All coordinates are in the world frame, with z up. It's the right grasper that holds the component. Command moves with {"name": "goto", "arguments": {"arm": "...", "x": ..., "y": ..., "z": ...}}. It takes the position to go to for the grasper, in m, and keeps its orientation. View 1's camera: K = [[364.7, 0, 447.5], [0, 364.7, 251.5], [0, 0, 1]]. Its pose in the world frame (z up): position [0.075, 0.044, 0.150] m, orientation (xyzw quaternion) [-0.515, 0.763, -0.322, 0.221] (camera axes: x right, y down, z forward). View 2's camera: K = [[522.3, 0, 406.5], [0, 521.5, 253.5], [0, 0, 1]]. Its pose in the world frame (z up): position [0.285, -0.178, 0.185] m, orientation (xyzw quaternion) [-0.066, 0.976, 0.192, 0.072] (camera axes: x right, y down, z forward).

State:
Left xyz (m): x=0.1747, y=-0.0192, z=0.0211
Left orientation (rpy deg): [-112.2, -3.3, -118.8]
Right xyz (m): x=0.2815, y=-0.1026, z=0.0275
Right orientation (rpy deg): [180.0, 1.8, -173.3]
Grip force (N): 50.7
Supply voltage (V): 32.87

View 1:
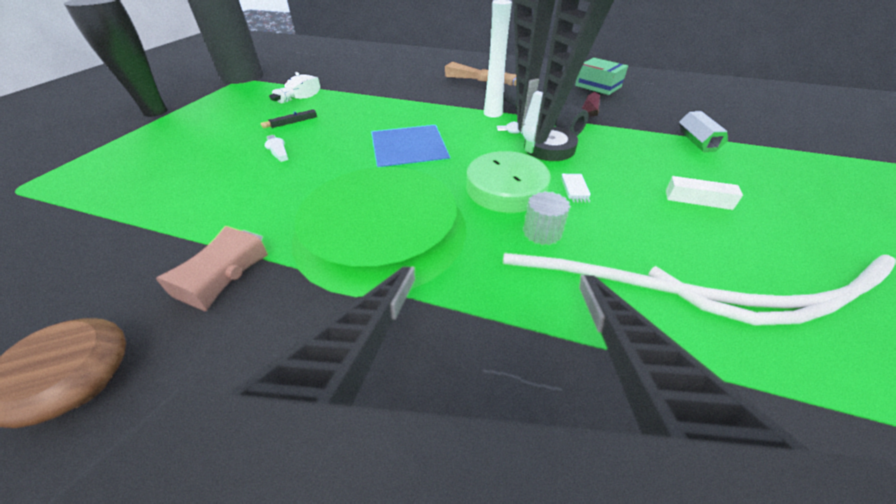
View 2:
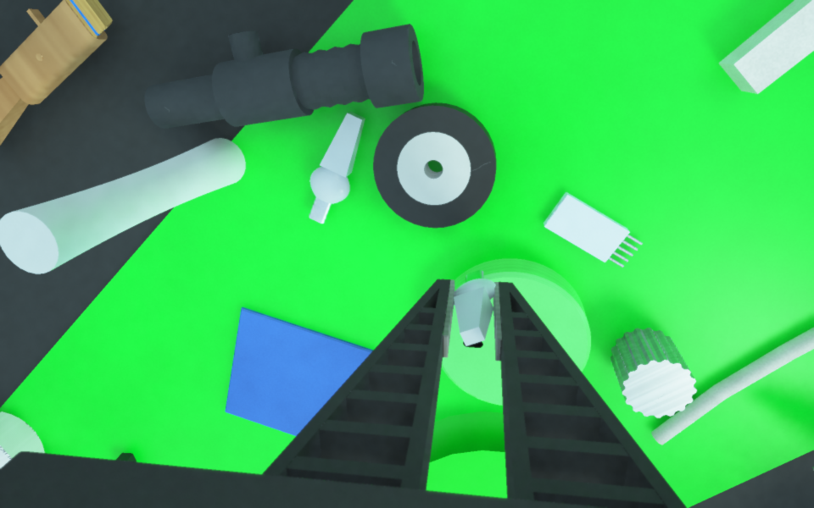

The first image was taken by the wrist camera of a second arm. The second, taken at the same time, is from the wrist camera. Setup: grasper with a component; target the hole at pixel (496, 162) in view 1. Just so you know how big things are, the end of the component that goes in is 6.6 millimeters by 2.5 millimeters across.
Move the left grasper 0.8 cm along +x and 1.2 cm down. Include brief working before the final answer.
Now at x=0.1747, y=-0.0192, z=0.0211
Move by x=0.0080, y=0.0000, z=-0.0120
x: 0.1747 + 0.0080 = 0.1827
y: -0.0192 + 0.0000 = -0.0192
z: 0.0211 - 0.0120 = 0.0091
Answer: {"name": "goto", "arguments": {"arm": "left", "x": 0.1827, "y": -0.0192, "z": 0.0091}}
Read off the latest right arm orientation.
[180.0, 1.8, -173.3]
